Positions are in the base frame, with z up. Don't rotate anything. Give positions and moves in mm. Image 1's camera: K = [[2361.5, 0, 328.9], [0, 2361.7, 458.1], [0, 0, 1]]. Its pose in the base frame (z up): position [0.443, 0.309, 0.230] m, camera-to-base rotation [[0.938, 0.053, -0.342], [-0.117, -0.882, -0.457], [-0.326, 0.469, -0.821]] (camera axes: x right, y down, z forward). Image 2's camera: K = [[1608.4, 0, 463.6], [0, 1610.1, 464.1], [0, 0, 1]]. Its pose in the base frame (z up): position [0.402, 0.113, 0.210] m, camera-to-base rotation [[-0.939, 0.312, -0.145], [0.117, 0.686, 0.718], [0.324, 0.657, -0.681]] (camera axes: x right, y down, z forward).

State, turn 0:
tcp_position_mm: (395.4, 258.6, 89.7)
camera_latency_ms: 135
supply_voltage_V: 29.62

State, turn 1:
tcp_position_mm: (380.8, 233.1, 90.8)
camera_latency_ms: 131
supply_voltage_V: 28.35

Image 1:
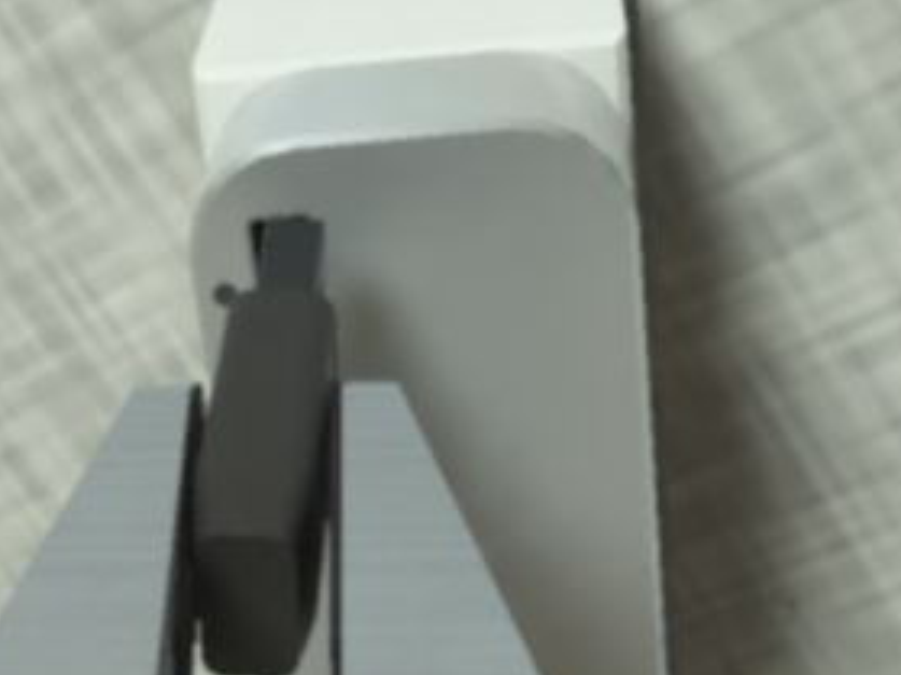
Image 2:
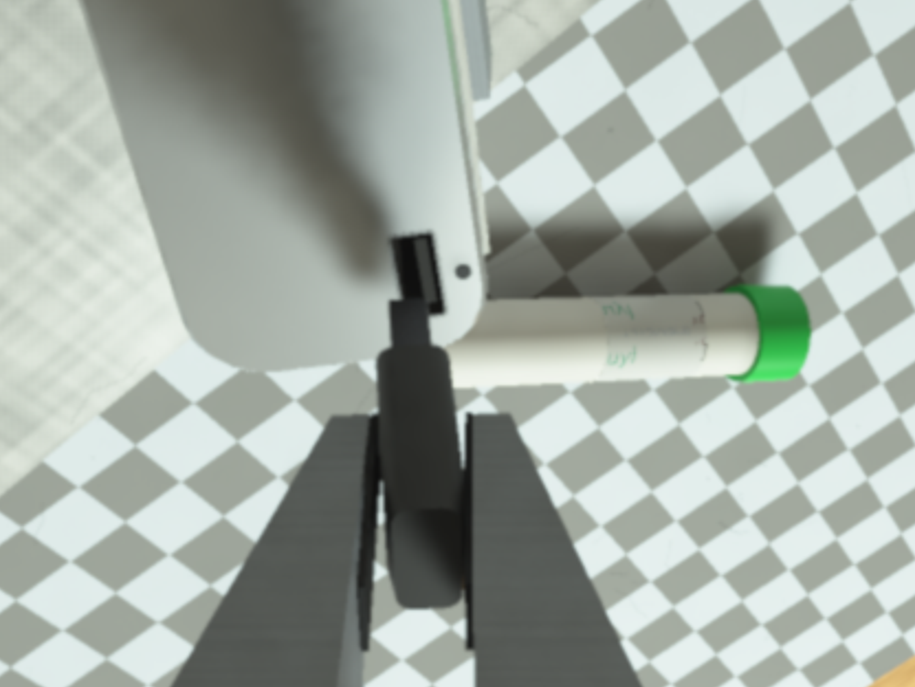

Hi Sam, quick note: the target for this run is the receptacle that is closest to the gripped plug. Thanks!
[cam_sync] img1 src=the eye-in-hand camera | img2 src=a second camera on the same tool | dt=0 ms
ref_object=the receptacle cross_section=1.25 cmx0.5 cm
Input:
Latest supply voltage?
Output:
28.35 V
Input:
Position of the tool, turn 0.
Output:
(395.4, 258.6, 89.7)
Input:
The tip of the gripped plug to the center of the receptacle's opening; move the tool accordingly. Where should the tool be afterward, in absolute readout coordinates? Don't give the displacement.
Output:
(377.0, 229.6, 84.2)
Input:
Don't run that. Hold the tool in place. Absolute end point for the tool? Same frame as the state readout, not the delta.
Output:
(380.8, 233.1, 90.8)
